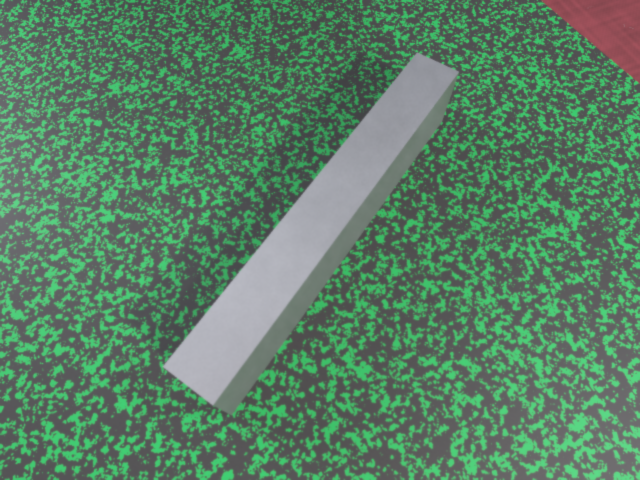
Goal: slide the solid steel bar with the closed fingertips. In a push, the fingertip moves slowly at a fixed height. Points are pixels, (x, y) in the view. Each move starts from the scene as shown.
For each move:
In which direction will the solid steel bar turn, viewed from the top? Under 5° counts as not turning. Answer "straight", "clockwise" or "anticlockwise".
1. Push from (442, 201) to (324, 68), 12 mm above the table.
anticlockwise
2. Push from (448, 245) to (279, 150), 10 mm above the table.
anticlockwise
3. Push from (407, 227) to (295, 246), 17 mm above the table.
clockwise
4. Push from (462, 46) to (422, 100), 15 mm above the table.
straight
